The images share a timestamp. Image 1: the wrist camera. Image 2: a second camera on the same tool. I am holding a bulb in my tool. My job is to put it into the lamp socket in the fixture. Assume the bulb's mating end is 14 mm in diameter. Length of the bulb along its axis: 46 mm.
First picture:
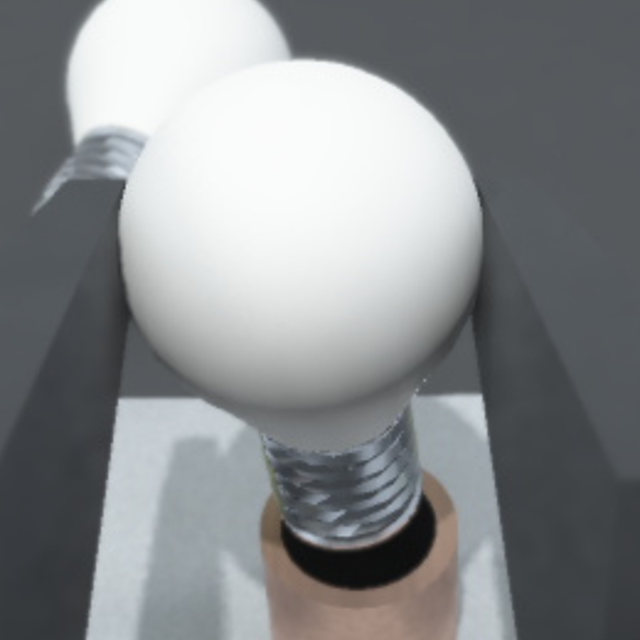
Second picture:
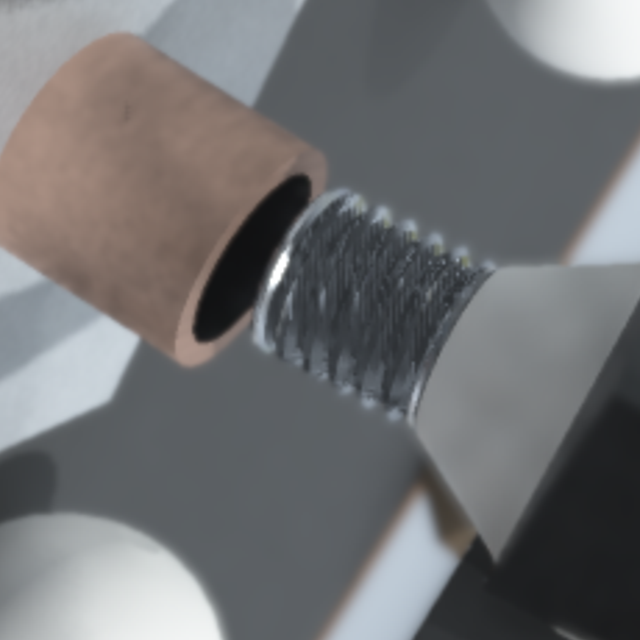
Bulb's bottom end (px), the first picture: [349, 492]
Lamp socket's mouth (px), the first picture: [358, 526]
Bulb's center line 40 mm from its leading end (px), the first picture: [284, 162]
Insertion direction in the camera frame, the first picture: [0.06, 0.74, 0.67]
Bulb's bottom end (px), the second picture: [298, 266]
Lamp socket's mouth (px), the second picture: [253, 259]
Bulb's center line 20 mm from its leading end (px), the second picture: [536, 390]
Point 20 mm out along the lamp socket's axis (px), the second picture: [482, 405]
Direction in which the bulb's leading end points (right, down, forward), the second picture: [-0.88, -0.46, 0.10]
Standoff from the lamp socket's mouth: 3 mm
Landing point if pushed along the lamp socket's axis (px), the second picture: [267, 246]
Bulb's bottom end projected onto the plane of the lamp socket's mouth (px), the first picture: [350, 511]

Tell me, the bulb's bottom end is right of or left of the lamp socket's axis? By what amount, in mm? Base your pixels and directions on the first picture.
Left, 1 mm

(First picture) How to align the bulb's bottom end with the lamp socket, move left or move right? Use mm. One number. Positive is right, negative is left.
1

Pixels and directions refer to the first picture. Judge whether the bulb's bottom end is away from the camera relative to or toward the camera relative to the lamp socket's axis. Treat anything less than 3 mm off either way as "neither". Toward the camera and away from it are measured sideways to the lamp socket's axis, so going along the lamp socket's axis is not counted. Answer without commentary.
neither

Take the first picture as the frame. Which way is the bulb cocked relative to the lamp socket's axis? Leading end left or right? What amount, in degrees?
Right, 5°

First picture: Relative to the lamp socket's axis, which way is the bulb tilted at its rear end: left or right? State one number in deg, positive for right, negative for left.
-5

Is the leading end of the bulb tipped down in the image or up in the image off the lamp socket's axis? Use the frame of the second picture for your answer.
Down

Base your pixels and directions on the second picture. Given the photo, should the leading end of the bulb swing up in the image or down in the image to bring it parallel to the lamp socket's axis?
Up
